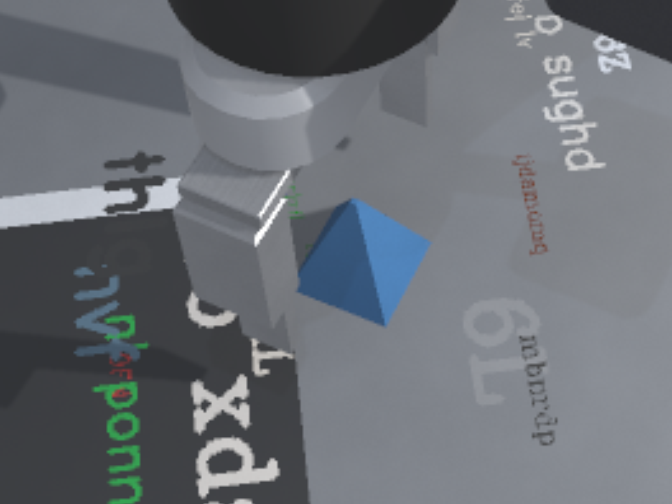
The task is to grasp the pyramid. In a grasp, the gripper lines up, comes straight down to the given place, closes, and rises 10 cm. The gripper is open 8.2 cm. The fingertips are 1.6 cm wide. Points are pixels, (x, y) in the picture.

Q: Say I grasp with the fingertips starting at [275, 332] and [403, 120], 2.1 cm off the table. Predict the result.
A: It's held firmly, and lifts cleanly.
